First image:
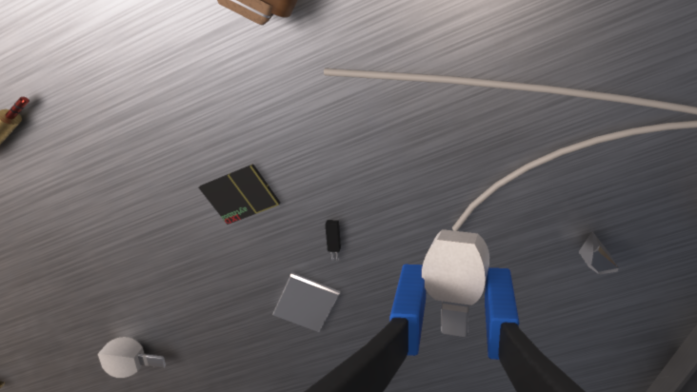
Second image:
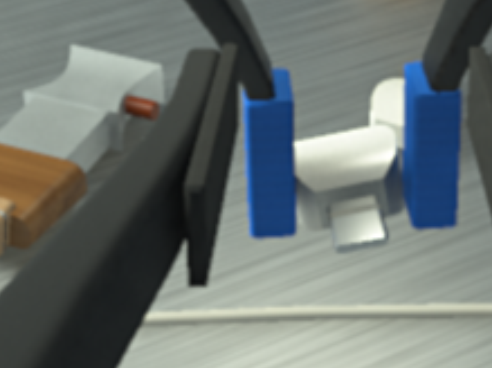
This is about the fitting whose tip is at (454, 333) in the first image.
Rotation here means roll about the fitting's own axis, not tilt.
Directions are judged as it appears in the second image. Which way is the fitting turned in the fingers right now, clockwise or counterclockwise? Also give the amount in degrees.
counterclockwise, 10°

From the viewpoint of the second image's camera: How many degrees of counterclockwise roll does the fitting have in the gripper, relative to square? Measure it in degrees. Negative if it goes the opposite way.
10

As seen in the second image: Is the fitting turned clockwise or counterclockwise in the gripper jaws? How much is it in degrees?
counterclockwise, 10°
